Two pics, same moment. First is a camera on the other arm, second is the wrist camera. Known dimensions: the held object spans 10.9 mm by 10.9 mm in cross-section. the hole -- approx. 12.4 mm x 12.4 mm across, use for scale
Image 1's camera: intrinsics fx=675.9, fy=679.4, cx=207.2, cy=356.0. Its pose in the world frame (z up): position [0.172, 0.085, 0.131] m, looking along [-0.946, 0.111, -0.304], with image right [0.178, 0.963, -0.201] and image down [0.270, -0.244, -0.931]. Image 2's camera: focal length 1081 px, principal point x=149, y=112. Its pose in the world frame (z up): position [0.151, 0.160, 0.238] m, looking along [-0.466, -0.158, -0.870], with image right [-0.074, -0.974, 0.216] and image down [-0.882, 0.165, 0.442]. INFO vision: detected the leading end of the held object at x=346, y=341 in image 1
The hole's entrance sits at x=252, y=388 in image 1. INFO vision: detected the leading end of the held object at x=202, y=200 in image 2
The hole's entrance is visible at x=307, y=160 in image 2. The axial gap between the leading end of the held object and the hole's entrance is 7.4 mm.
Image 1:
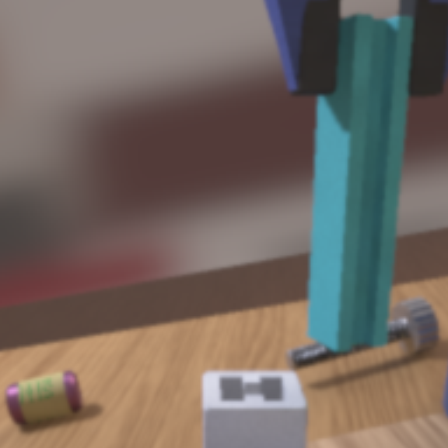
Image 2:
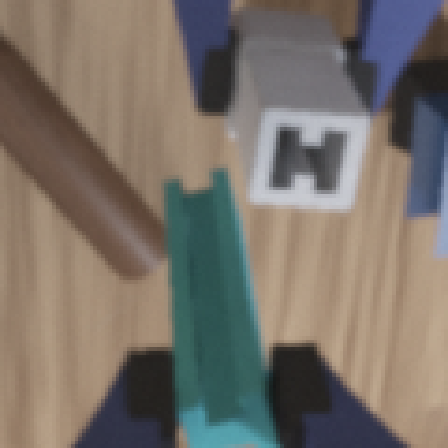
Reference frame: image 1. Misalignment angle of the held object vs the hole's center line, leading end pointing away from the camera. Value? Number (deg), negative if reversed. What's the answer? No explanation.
-1
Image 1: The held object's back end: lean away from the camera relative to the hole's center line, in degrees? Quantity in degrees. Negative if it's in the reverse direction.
1
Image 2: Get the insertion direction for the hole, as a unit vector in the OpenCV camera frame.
[-0.02, -0.41, 0.91]
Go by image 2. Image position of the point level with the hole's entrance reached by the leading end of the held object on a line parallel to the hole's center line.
x=199, y=179
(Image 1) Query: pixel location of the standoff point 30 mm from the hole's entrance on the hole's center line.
x=256, y=227
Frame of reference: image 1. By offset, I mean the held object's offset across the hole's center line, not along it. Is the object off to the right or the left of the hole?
It's off to the right.
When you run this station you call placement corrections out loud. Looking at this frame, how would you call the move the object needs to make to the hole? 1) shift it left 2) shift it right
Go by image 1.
1
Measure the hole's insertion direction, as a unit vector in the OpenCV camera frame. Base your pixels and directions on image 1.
[0.00, 0.94, 0.33]
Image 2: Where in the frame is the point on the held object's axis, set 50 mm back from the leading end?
x=226, y=403
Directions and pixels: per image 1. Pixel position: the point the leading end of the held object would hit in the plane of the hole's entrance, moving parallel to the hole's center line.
x=343, y=377
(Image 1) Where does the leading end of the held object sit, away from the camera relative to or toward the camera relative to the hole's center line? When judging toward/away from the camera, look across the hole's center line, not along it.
away
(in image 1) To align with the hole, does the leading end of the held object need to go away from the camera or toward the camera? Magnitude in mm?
toward, 8 mm
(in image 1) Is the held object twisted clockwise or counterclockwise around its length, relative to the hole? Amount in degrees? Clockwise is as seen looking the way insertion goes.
counterclockwise, 21°
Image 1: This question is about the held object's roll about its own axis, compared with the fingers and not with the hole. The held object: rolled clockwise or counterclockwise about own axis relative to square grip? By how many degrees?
counterclockwise, 13°
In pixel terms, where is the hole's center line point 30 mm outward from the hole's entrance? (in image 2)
x=338, y=253
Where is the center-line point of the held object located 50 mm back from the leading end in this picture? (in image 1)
x=364, y=57
